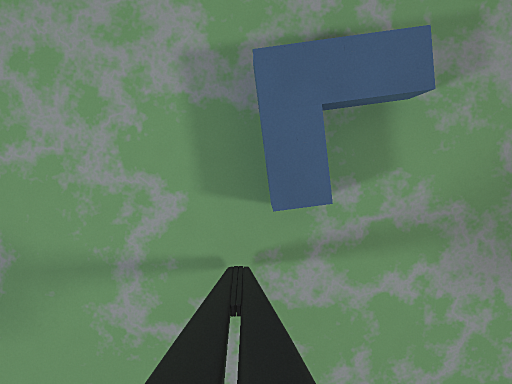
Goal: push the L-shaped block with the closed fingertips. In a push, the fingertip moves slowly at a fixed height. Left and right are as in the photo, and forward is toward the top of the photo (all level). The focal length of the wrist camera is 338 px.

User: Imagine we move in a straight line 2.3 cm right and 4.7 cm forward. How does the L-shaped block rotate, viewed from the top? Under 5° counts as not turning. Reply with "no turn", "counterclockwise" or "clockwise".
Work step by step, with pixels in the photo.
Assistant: The push goes from (238, 270) to (286, 174).
In the photo, it goes mostly up.
The center of mass is at (321, 106).
The push's line passes through the center of mass.
Pushing up, through the center of mass, slides it with almost no turn.
Answer: no turn

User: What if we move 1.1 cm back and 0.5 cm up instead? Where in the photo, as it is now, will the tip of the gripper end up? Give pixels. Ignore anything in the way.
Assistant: (238, 296)
